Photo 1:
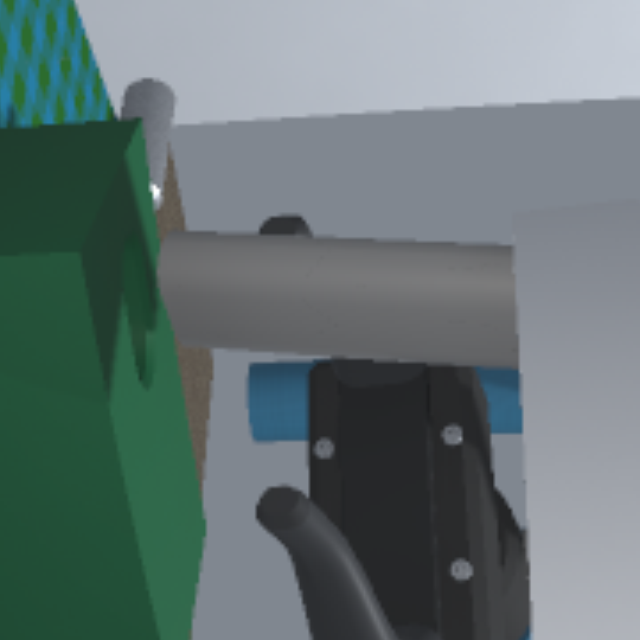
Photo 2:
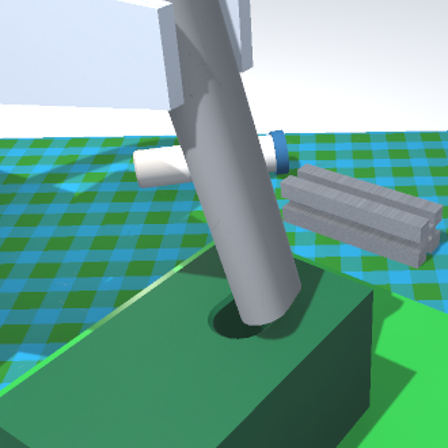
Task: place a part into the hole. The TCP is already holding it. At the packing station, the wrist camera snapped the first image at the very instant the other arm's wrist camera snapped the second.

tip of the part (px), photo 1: (180, 288)
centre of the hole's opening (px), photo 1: (139, 310)
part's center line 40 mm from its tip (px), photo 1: (468, 305)
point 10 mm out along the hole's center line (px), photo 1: (213, 306)
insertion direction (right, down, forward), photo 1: [-1.00, 0.06, -0.02]
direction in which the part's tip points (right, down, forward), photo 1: [-0.97, -0.04, 0.22]
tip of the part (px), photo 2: (272, 301)
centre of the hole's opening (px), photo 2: (252, 306)
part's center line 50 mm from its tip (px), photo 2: (196, 64)
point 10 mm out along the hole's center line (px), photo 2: (248, 271)
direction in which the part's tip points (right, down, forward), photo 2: [0.22, 0.84, 0.49]
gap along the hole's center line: 4.7 mm
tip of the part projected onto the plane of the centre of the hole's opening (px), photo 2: (273, 317)
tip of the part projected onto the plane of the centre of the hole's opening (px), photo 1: (147, 290)
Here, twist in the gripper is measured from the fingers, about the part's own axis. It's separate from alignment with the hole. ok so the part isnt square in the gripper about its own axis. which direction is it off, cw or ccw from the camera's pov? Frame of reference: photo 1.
ccw
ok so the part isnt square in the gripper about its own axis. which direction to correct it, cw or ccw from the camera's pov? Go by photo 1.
cw
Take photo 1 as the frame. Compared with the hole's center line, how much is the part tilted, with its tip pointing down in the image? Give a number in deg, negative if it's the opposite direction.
-6
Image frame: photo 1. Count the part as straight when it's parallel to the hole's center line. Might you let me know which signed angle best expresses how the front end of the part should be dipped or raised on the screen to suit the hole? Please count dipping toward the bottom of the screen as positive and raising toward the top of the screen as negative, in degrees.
+6°
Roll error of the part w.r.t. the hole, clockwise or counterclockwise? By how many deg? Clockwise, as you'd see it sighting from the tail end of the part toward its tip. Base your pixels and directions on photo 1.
counterclockwise, 16 degrees
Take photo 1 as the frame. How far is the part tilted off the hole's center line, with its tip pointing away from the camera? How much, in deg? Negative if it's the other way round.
14
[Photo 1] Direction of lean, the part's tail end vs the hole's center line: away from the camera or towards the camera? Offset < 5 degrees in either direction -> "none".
towards
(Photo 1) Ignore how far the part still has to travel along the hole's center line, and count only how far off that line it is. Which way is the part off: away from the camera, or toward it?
away
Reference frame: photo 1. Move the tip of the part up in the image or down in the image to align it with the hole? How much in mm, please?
down, 2.6 mm
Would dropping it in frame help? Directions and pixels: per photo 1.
Yes
